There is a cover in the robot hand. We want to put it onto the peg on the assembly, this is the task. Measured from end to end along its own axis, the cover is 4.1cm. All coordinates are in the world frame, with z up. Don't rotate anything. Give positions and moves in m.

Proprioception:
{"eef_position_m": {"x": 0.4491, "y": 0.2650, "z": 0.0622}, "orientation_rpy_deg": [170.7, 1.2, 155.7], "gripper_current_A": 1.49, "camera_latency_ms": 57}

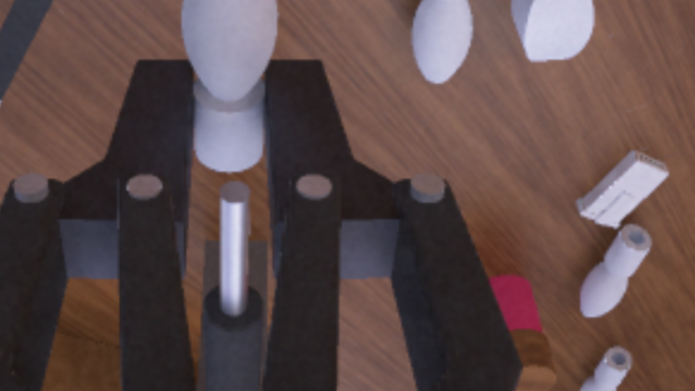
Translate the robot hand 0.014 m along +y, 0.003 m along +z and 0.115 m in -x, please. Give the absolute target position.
{"x": 0.3341, "y": 0.2790, "z": 0.0652}
